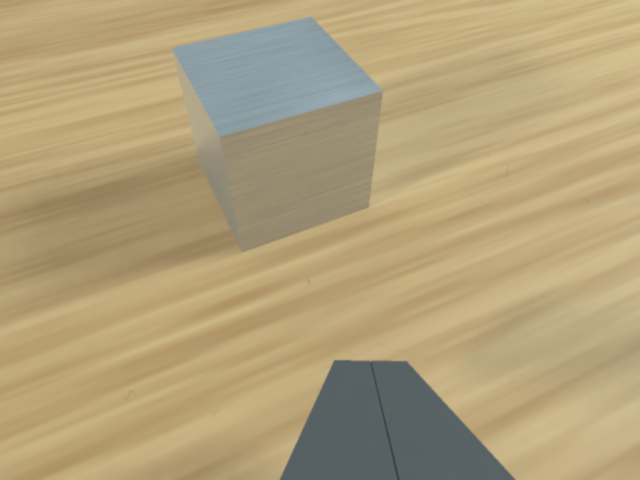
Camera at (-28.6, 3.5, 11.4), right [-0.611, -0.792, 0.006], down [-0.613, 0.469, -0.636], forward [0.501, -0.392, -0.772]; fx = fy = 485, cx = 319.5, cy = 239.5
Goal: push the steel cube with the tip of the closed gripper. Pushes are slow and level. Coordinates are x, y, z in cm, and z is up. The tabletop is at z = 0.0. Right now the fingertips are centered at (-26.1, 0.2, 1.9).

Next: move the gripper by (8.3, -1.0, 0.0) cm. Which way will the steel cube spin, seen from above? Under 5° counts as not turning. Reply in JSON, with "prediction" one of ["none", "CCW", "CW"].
{"prediction": "CW"}

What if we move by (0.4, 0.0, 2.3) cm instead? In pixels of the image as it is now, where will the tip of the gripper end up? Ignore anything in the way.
(364, 314)
